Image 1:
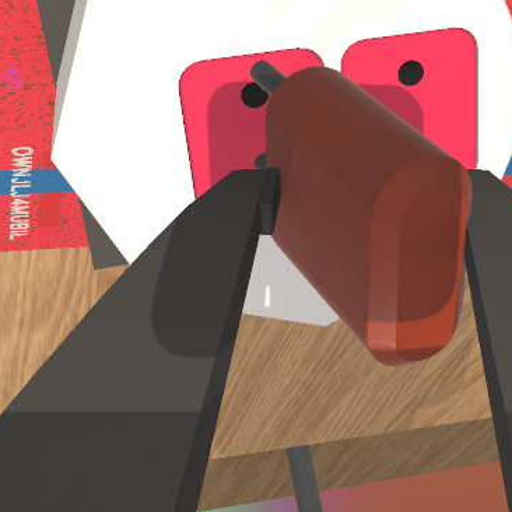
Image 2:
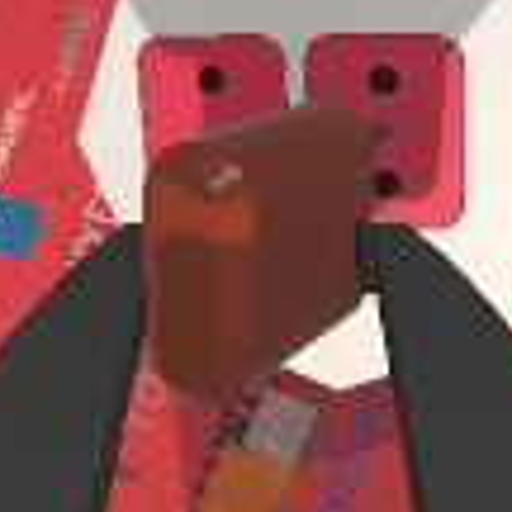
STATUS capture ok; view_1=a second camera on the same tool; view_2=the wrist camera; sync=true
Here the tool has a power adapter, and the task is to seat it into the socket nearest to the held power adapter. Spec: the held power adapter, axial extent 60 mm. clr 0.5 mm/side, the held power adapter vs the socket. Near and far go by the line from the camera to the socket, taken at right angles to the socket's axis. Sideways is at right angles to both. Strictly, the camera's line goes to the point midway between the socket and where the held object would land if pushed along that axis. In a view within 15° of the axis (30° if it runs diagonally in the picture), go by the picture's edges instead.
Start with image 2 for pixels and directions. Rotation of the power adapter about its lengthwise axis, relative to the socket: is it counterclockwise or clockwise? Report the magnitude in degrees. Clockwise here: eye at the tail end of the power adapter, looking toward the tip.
clockwise, 3°
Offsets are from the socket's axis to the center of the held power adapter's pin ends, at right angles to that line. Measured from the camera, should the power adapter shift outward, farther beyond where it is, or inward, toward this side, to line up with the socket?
Inward
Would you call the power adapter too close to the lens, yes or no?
No
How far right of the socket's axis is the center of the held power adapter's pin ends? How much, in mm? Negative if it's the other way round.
3.8
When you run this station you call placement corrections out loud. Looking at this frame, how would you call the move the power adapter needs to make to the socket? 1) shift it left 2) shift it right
1
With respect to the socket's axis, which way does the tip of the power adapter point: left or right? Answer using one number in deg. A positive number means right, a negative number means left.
14
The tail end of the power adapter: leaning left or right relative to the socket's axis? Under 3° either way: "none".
left
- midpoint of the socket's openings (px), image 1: [259, 139]
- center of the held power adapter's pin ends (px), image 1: [261, 117]
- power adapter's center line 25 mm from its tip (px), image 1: [320, 173]
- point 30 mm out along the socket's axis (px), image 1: [285, 206]
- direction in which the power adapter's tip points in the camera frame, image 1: [-0.49, -0.45, 0.75]
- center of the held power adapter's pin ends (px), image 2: [378, 185]
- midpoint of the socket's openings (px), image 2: [384, 133]
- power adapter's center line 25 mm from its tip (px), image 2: [311, 219]
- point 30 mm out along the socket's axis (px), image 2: [352, 181]
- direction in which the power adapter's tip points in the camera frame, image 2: [0.49, -0.27, 0.83]
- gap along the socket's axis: 6.9 mm
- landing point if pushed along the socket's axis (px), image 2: [384, 173]
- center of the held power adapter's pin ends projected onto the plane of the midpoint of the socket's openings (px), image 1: [256, 104]
